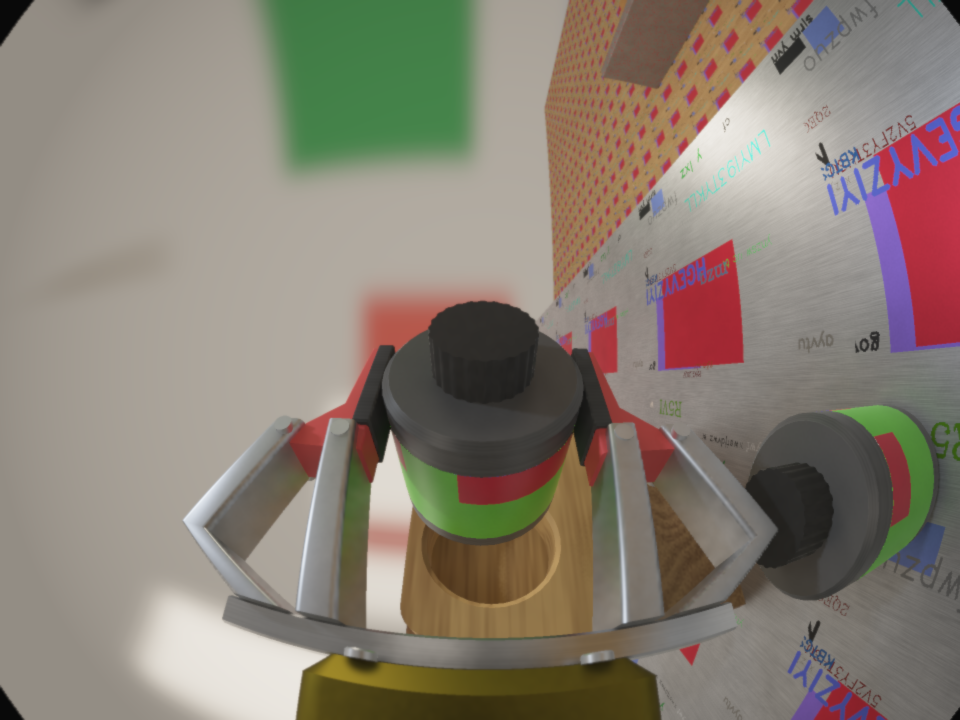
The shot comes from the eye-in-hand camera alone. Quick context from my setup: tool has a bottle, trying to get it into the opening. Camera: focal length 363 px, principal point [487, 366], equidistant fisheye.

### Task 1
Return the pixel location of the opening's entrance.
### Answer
[491, 541]
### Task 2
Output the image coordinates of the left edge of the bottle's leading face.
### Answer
[415, 477]
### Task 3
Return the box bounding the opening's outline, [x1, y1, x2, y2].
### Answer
[426, 488, 556, 602]
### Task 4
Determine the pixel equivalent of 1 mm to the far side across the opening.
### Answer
2.1
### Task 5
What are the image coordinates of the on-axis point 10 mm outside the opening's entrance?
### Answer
[492, 531]
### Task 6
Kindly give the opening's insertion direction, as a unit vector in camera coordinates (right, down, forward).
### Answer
[-0.02, 0.78, 0.63]
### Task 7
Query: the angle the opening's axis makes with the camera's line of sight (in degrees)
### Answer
23°
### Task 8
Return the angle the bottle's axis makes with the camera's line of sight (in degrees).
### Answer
33°
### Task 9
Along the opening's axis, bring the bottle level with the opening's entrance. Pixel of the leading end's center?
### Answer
[480, 524]
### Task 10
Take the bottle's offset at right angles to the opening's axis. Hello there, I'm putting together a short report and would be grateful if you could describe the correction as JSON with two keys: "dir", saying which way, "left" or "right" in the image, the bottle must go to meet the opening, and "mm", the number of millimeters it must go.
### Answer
{"dir": "right", "mm": 5}
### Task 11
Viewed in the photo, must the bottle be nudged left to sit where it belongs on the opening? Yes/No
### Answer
No
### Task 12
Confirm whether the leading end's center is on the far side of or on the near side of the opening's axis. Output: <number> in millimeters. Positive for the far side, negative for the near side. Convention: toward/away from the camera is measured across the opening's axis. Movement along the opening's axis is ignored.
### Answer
+8
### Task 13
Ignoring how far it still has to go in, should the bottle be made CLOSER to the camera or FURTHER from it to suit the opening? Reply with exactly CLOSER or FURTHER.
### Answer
CLOSER
